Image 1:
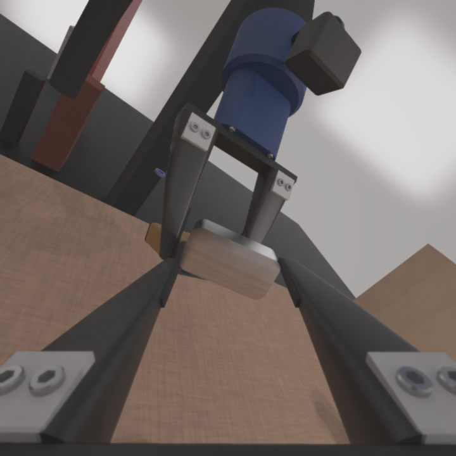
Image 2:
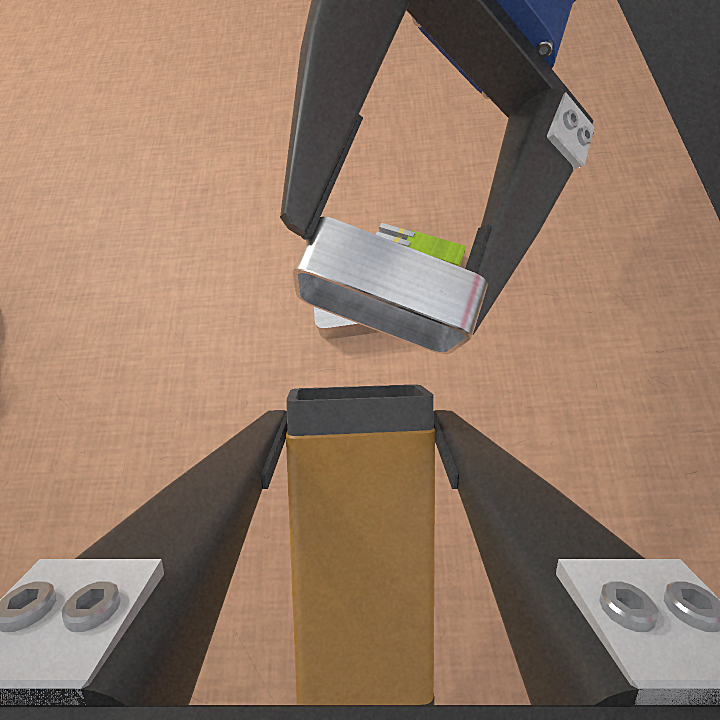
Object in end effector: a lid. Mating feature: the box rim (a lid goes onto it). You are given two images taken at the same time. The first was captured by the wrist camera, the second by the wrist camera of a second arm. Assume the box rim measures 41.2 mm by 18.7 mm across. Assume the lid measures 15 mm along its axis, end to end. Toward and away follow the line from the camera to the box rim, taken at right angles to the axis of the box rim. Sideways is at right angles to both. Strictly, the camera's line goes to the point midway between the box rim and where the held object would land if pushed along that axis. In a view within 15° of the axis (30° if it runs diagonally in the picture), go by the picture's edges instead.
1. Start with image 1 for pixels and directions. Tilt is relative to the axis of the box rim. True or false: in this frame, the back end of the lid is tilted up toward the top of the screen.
False
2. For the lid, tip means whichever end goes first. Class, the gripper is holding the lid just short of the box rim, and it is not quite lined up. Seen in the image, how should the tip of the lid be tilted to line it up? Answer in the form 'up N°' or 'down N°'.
down 23°
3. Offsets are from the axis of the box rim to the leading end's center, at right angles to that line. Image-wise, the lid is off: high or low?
High
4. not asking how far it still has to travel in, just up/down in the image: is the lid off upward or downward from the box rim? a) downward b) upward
b
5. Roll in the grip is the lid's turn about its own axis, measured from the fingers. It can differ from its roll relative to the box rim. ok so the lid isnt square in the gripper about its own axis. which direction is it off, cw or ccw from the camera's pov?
cw
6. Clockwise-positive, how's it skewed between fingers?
+26°
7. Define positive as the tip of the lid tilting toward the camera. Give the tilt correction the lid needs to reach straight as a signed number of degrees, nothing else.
19
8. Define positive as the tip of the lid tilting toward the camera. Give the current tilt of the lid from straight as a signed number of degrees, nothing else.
-19
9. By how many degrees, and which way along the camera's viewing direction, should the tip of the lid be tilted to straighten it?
19° toward the camera
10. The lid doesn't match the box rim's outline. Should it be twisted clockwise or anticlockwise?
anticlockwise
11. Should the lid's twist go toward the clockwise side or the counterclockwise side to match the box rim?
counterclockwise
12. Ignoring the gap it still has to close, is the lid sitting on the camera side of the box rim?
Yes
